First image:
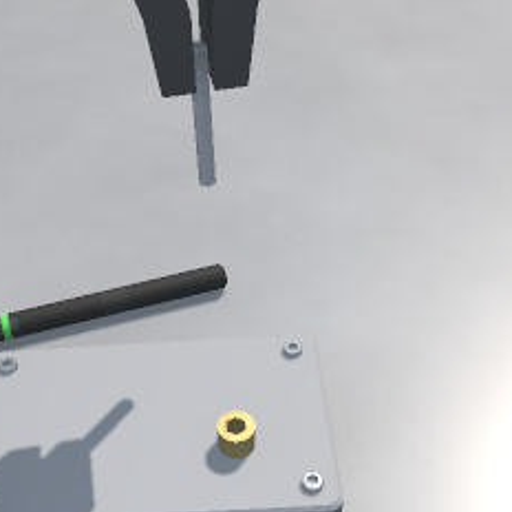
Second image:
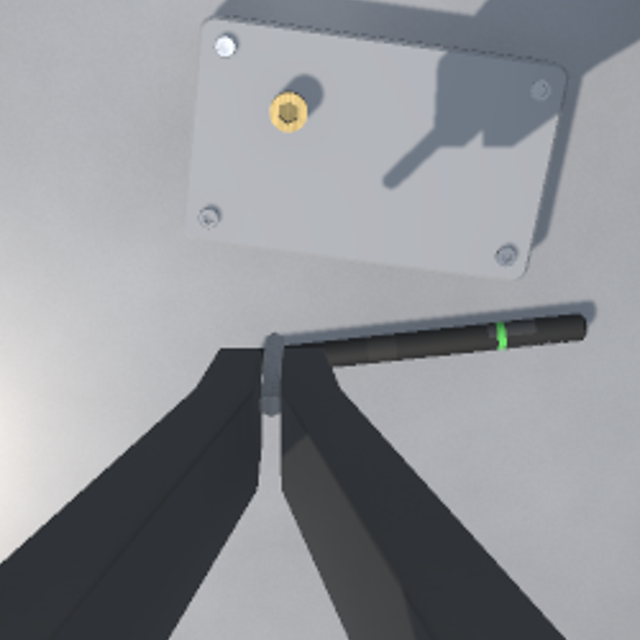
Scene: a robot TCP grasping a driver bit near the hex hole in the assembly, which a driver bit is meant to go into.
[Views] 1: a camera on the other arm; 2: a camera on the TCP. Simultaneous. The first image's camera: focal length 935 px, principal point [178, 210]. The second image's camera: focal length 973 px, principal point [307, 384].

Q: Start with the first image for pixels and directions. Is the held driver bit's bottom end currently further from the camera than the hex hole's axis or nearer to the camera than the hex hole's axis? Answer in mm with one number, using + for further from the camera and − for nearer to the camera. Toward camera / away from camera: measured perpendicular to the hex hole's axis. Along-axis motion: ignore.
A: 35.6

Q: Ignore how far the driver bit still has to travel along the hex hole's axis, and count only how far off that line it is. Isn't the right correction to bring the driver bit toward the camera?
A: Yes

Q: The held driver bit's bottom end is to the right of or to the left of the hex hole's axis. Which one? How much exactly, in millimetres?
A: 3.0 mm left

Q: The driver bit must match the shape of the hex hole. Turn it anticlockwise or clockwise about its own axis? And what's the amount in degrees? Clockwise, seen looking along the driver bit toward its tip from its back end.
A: Hard to tell from this view: probably between 12° clockwise and 19° anticlockwise. I'd look again from closer, or from another side.
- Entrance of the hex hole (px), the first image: [235, 426]
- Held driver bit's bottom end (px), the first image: [207, 182]
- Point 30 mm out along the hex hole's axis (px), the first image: [230, 318]
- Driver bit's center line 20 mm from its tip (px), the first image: [201, 99]
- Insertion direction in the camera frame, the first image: [0.07, 0.77, 0.63]
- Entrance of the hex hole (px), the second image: [288, 113]
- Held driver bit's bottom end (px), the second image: [274, 341]
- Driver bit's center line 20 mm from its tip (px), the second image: [272, 379]
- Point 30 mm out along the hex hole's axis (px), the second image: [285, 131]
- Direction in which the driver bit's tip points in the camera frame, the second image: [-0.02, -0.34, 0.94]
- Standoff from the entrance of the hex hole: 32.7 mm
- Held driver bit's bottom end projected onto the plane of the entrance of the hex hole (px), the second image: [279, 290]
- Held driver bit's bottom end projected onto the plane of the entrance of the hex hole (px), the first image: [214, 297]
